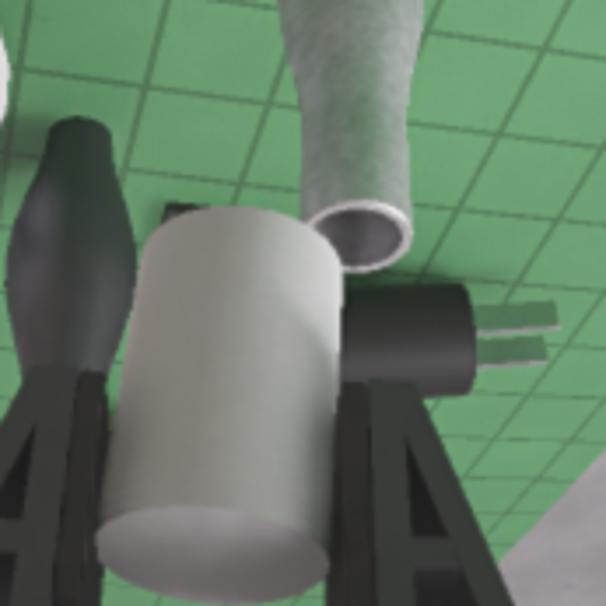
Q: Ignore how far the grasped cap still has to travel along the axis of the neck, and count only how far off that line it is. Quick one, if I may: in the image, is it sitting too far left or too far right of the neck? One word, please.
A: left

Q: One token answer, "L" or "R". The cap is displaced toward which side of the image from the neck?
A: L

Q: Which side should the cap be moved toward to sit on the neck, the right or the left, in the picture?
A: right

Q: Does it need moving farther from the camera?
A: Yes.

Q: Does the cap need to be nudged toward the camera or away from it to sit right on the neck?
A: Away from it

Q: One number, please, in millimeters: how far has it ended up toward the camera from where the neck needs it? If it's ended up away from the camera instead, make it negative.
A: +9 mm

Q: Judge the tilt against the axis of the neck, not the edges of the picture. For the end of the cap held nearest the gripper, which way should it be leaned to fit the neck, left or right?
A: right
